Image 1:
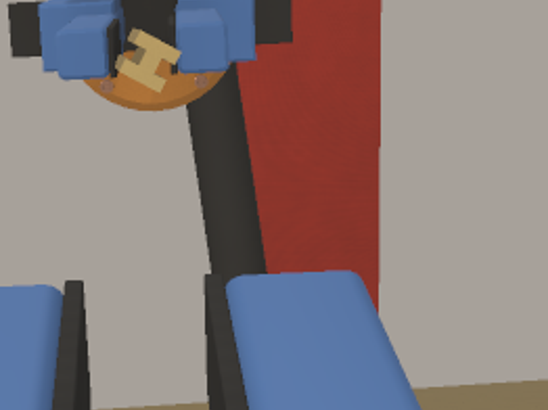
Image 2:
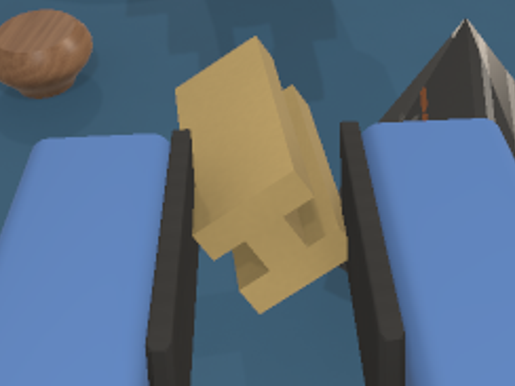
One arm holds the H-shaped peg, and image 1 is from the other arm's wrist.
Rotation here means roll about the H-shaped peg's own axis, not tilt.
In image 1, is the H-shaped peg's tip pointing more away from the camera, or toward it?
toward
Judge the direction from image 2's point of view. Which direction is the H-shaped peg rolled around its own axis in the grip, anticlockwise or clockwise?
anticlockwise
